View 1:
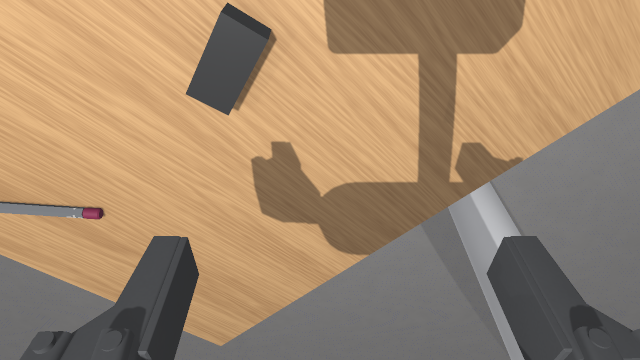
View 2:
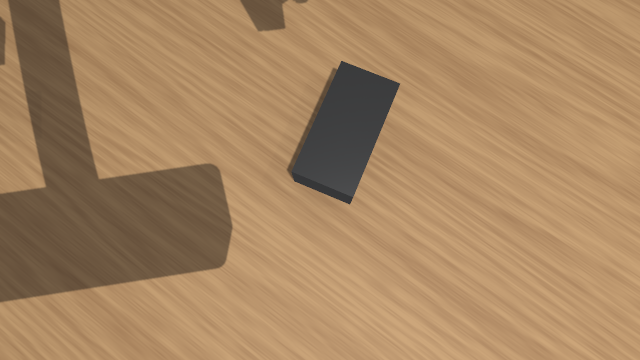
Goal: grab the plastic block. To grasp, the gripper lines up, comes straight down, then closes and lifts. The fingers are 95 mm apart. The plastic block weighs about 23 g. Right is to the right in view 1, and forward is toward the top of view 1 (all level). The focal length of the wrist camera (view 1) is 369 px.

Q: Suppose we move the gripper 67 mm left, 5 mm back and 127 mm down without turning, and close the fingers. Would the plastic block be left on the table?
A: No.

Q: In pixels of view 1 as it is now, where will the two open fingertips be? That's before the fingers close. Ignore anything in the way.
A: (136, 92) and (298, 93)

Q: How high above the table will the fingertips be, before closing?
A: 11 mm

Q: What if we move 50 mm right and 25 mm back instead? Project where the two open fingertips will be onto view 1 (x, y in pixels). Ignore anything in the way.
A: (350, 299) and (612, 298)

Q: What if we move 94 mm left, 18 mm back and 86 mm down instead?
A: (63, 150) and (245, 151)
